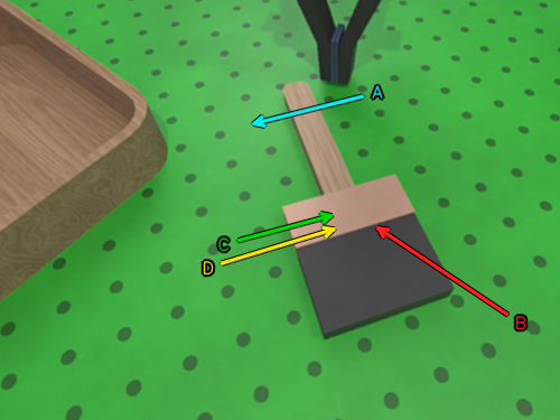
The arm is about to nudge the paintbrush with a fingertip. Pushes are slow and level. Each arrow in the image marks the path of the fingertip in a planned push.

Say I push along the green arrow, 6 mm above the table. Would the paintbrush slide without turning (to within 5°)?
Yes

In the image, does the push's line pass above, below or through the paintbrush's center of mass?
Through it

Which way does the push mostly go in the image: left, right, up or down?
right

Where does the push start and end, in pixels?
From [238, 240] to [331, 215]
